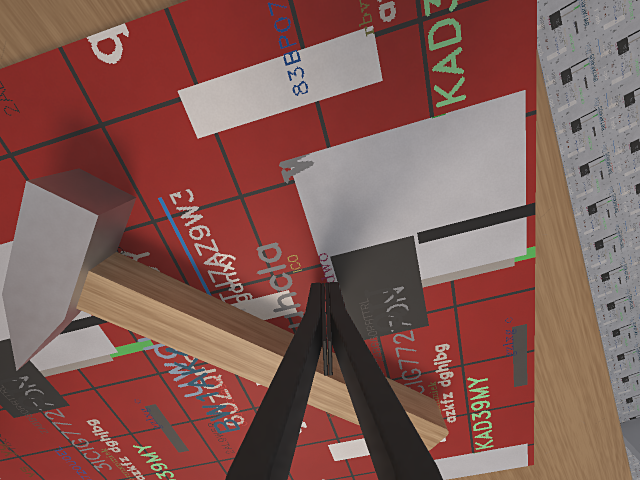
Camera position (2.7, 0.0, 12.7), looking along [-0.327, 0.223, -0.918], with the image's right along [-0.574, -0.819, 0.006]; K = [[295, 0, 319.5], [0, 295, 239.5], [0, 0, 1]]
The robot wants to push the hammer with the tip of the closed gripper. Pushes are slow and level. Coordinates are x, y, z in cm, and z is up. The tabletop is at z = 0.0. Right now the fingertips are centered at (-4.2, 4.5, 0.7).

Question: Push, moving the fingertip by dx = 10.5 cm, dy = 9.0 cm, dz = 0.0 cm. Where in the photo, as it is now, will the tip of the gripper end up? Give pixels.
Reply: (18, 231)

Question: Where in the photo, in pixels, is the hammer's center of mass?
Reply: (97, 278)

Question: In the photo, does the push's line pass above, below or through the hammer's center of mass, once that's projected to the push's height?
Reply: Above it

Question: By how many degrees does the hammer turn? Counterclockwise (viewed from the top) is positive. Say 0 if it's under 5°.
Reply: 37

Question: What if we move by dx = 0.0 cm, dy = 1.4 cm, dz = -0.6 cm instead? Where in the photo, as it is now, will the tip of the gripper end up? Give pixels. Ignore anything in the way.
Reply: (303, 304)

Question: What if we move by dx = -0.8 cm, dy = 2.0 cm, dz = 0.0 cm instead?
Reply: (301, 327)

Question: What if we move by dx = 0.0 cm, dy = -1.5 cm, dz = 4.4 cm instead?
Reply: (364, 350)
